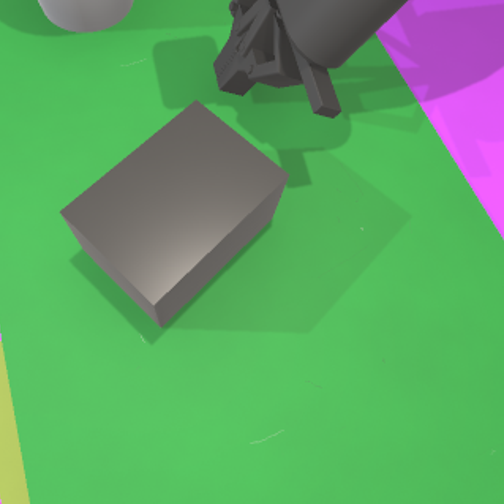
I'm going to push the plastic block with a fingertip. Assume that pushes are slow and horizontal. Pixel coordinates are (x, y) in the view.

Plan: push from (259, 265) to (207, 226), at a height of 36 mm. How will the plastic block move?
It slides along with almost no turn.
